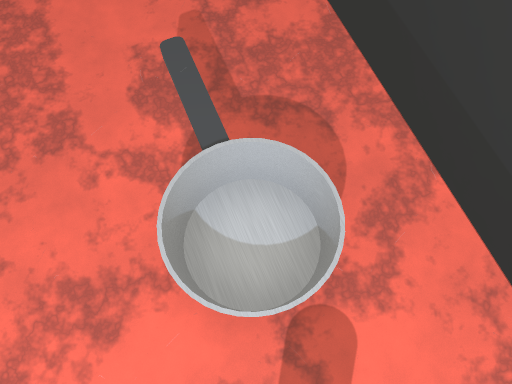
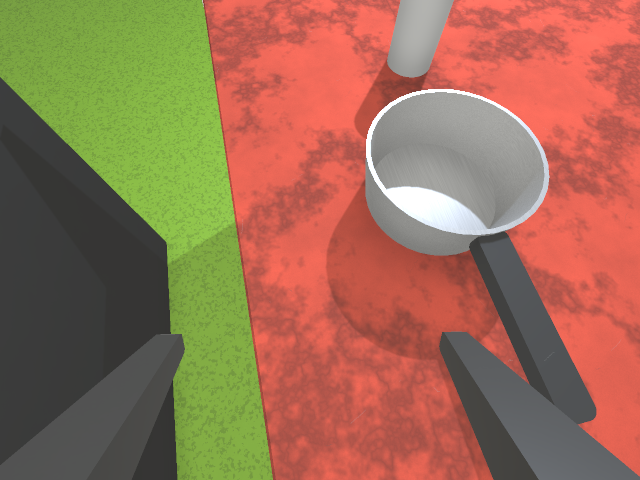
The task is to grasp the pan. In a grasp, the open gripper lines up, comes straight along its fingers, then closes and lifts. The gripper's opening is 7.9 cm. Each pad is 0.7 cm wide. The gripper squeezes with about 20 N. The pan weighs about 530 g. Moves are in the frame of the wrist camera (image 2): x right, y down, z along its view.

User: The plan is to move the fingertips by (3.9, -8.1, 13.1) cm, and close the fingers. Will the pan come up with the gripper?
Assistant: No

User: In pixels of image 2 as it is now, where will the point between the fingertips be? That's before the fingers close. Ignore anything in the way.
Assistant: (371, 168)
